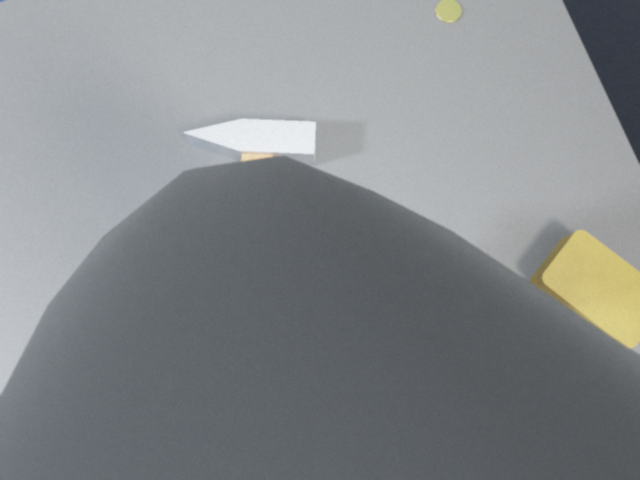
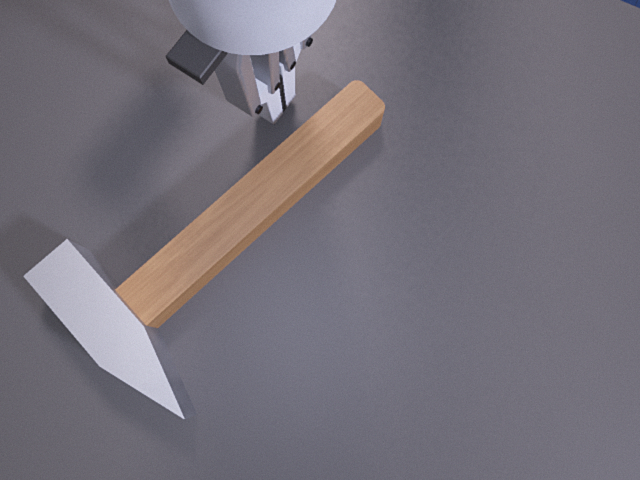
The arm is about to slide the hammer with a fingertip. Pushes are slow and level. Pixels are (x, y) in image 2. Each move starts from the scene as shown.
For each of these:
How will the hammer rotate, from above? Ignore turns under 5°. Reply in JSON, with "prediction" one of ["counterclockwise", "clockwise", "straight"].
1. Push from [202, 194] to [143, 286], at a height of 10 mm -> {"prediction": "clockwise"}
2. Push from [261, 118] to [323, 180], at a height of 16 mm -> {"prediction": "clockwise"}
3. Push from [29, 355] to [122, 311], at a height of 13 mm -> {"prediction": "straight"}
